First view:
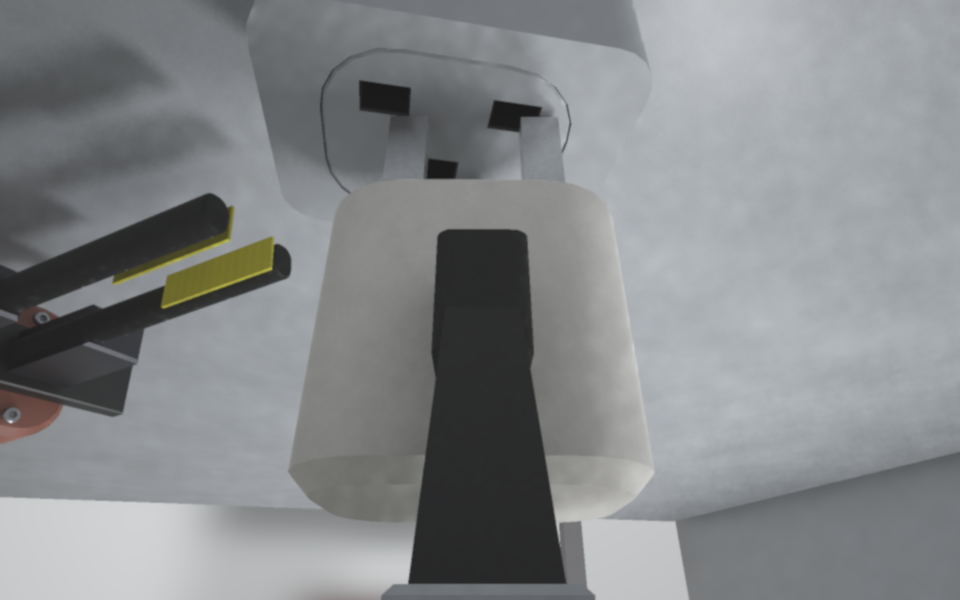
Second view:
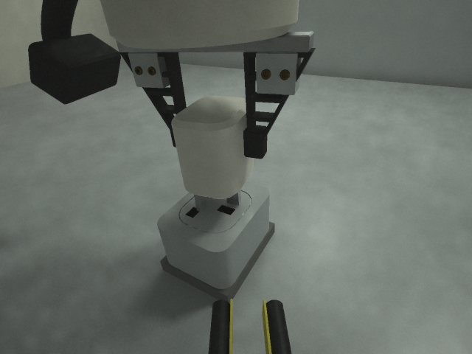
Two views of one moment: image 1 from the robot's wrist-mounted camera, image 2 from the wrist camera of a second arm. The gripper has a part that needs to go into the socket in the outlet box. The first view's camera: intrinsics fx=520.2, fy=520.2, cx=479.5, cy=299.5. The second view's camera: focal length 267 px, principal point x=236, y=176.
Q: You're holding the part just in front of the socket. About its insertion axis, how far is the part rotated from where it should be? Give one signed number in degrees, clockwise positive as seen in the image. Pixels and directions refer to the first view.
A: -9°
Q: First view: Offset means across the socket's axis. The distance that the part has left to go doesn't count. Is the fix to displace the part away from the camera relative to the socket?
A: No
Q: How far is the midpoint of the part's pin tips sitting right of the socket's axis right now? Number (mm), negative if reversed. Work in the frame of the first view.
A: 6
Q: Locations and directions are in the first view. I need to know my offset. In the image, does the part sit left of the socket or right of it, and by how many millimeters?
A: Right of it, 6 mm
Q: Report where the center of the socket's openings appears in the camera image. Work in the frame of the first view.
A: x=444, y=150
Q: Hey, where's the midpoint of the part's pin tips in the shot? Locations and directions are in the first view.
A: x=474, y=164
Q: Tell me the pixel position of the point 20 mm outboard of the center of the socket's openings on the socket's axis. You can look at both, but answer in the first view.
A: x=440, y=237
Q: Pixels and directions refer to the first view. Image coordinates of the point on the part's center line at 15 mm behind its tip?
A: x=473, y=227
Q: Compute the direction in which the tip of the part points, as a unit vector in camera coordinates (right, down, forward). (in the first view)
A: [0.00, -0.86, 0.51]
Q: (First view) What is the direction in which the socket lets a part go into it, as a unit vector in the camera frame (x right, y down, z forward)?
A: [0.00, -0.86, 0.50]
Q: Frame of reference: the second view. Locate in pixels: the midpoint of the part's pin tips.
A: x=223, y=200
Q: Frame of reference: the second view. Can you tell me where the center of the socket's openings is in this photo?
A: x=216, y=206
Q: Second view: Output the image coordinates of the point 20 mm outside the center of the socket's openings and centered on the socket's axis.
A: x=212, y=180
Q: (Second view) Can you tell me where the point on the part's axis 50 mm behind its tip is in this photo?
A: x=215, y=127
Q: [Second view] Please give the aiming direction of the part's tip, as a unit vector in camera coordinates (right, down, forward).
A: [0.06, 0.83, 0.55]
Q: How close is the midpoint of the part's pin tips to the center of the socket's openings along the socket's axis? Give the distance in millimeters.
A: 1 mm
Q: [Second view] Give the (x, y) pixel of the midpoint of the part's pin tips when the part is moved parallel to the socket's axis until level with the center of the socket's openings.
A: x=223, y=201
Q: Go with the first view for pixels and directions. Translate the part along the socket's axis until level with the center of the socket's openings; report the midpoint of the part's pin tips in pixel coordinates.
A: x=474, y=161
